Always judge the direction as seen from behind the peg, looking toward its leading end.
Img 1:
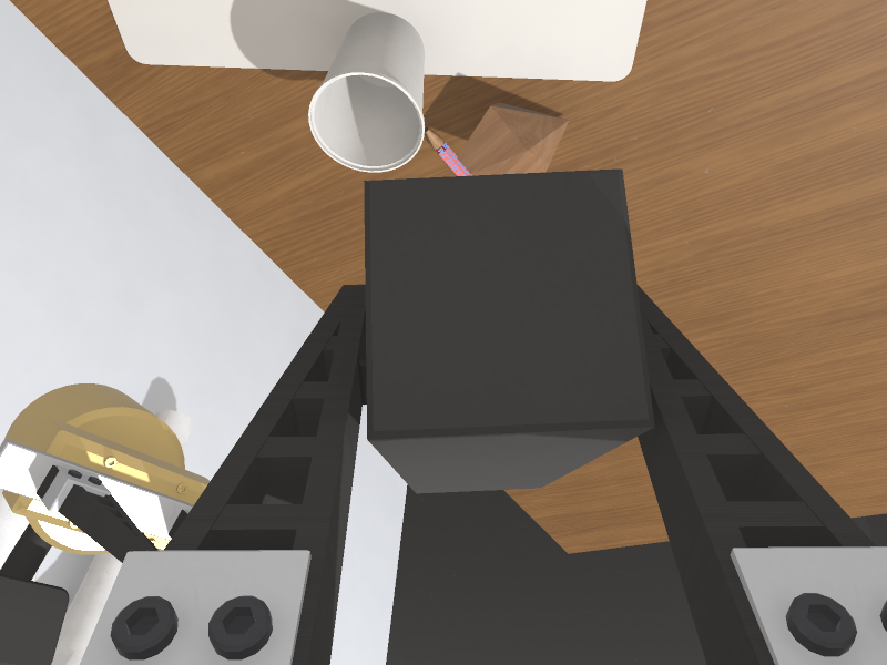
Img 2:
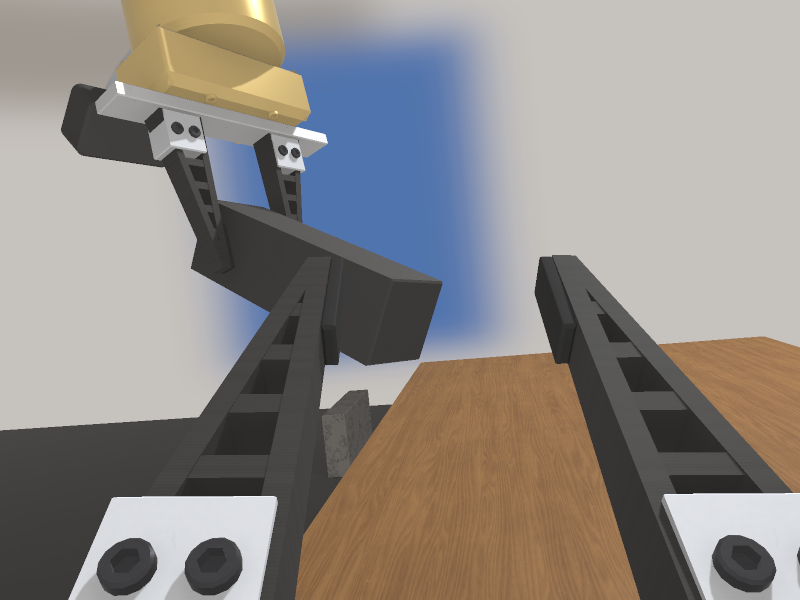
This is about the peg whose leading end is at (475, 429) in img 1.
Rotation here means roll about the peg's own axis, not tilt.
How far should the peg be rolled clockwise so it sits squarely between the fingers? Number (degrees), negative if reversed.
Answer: +2.1
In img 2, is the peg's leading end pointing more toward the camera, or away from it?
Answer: toward
